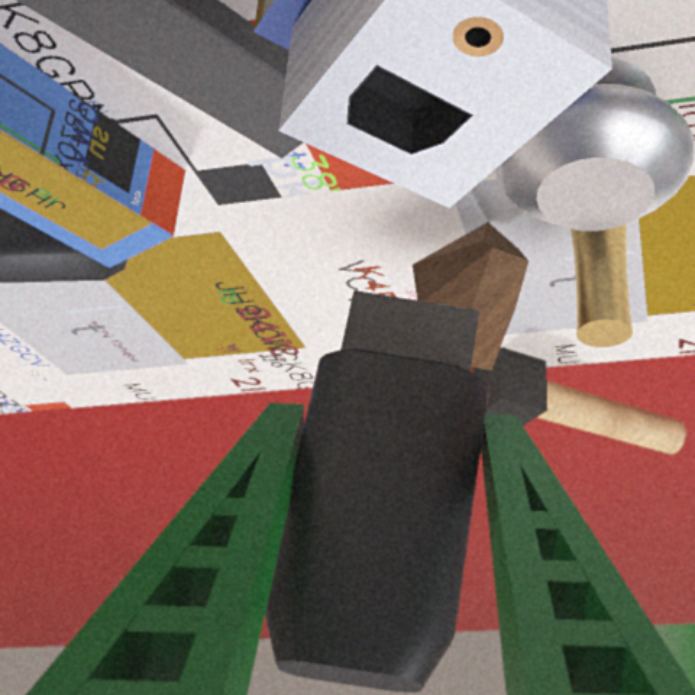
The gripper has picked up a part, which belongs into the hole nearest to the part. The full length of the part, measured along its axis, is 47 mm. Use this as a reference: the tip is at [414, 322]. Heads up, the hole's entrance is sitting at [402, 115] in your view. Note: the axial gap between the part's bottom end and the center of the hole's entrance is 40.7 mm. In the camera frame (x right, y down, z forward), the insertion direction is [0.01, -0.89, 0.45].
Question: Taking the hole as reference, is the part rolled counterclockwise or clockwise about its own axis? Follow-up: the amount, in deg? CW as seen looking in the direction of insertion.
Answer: Counterclockwise, 30.7°
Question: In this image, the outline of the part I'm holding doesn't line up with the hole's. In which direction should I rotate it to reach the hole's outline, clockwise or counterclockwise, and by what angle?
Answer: Clockwise, 30.7°.
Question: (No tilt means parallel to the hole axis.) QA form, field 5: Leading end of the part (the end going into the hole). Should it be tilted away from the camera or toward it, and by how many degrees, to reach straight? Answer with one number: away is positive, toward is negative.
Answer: 1.7°
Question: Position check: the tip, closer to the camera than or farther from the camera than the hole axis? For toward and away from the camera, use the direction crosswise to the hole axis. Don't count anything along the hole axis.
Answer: Closer
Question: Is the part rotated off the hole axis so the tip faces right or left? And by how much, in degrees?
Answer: Right, 6.9°
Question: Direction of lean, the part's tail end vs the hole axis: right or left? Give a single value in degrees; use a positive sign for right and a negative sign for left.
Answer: -6.9
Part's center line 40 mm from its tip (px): [360, 617]
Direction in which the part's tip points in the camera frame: [0.13, -0.89, 0.43]
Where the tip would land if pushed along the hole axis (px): [425, 94]
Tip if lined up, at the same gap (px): [389, 339]
